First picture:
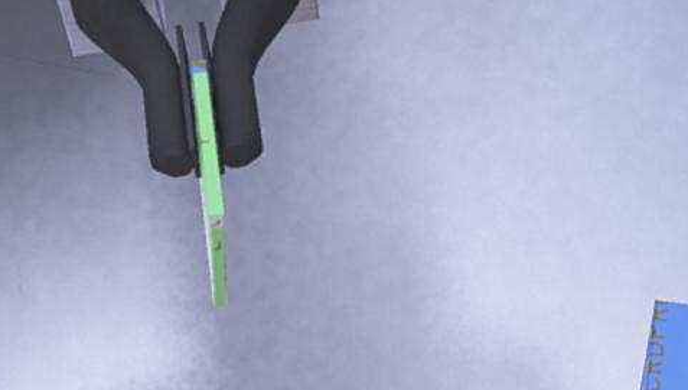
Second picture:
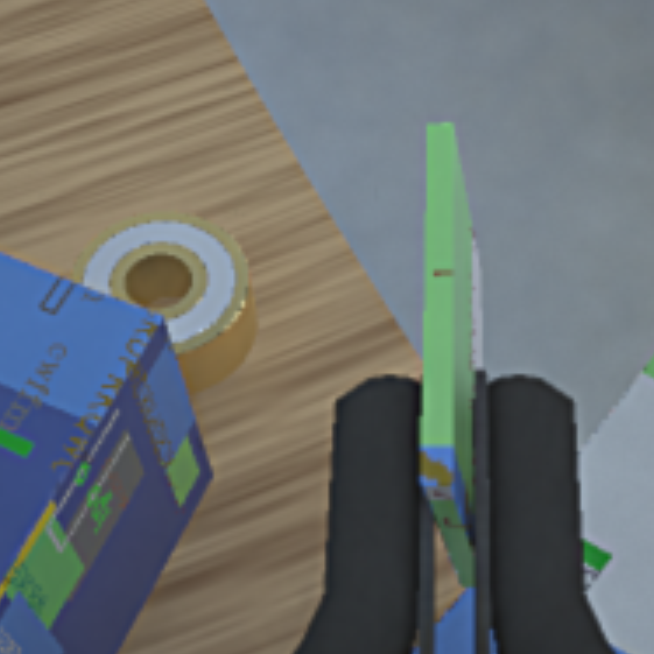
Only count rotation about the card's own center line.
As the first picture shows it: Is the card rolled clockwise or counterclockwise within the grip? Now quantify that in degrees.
Clockwise, 6°
